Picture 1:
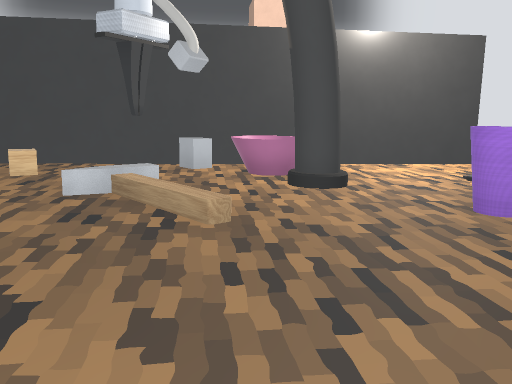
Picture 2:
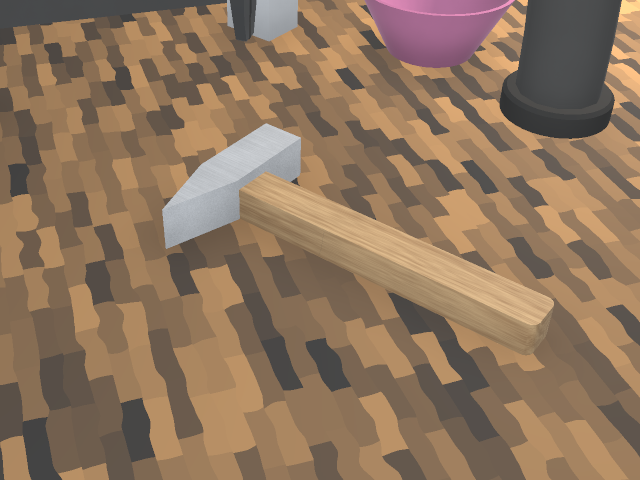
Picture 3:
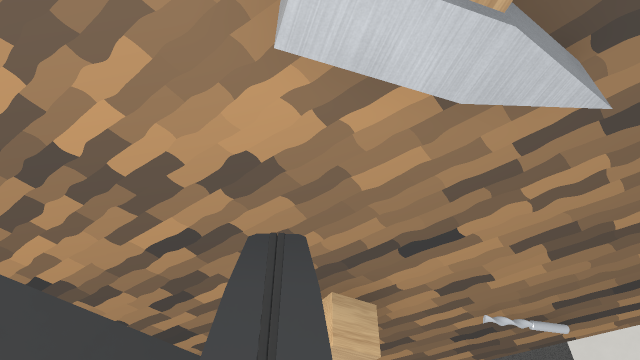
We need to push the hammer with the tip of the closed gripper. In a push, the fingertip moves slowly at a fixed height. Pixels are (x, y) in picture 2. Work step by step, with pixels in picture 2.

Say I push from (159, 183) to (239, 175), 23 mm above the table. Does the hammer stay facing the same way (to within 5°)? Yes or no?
Center of mass: (253, 186)
Looking along the push, its line passes 5 mm left of the center of mass.
The fingertip meets that side 33° from head-on, so it slides along it, and the force ends up near the center of mass.
Answer: Yes
